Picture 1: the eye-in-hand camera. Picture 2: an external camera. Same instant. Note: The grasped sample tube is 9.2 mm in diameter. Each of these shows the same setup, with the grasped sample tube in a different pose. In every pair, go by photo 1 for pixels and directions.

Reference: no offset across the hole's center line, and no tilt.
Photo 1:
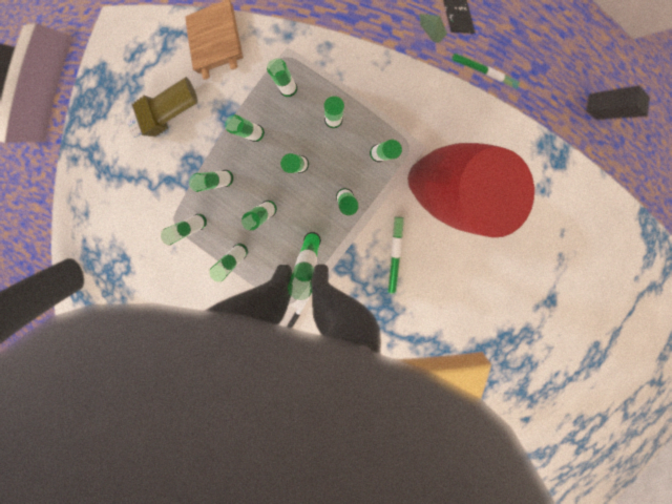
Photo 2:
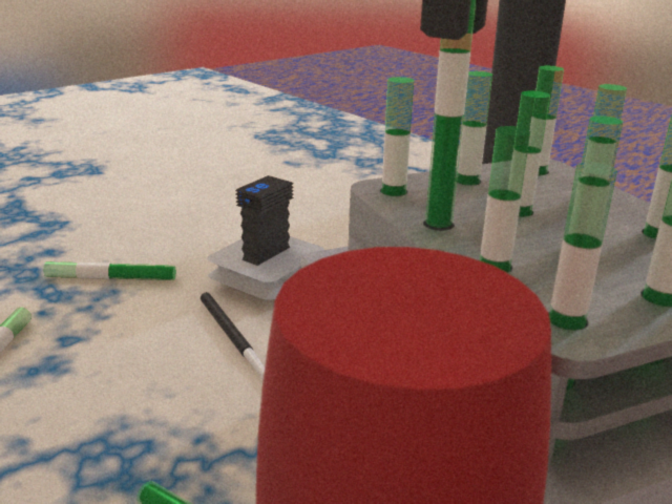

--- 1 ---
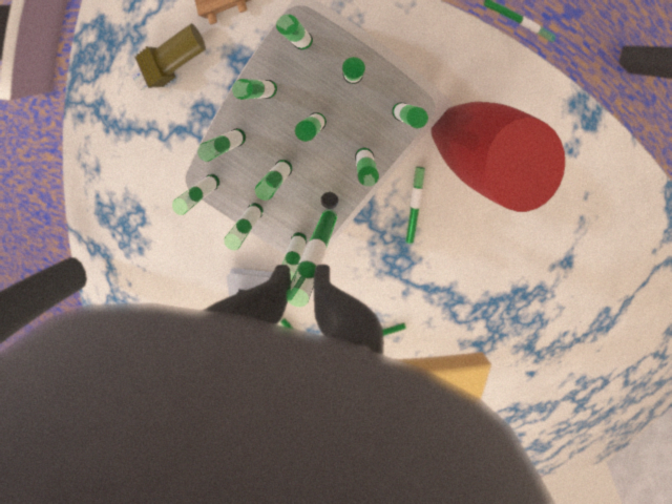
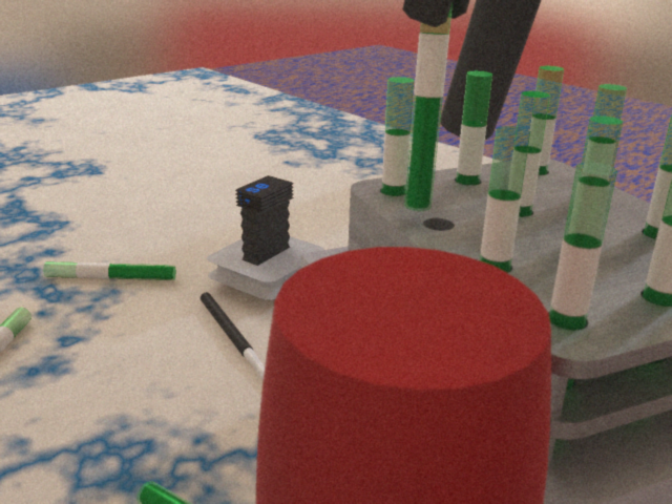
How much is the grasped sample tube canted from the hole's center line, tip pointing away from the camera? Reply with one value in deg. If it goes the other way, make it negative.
-2
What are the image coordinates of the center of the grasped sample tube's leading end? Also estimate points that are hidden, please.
[329, 215]
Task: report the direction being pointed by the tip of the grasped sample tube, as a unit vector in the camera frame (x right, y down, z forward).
[0.15, -0.50, 0.85]
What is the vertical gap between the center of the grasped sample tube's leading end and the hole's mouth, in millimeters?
4.3
